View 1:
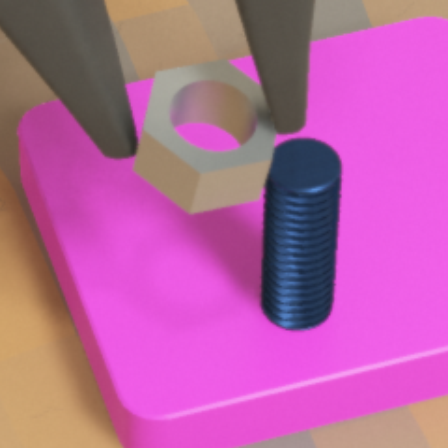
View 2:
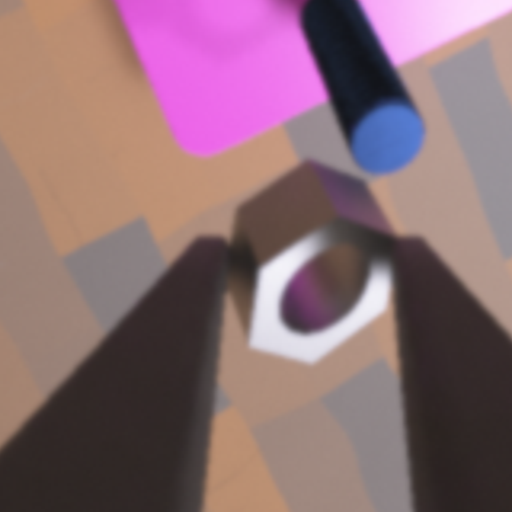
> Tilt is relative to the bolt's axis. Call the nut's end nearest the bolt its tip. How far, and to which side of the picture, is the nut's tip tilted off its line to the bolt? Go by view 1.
10° to the left
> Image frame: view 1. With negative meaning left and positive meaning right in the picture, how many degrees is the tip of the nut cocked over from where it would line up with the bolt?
-10°
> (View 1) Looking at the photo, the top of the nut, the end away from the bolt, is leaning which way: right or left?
right
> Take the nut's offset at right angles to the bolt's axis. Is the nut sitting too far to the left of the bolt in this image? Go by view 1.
Yes
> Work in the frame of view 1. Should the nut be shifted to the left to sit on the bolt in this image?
No
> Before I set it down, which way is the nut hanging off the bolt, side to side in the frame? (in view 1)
Left
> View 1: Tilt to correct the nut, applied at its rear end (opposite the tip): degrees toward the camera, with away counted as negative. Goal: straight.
-5°
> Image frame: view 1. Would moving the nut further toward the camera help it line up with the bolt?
No
